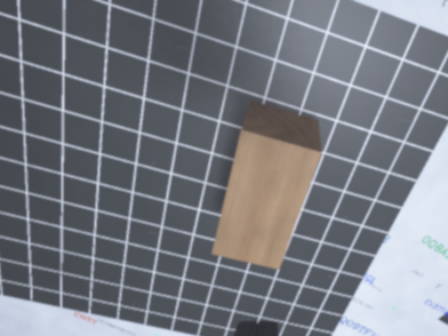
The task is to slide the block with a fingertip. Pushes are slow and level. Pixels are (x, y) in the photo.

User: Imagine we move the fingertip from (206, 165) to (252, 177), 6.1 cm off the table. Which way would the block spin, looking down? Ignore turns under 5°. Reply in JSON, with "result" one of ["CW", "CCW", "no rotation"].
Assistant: {"result": "CW"}
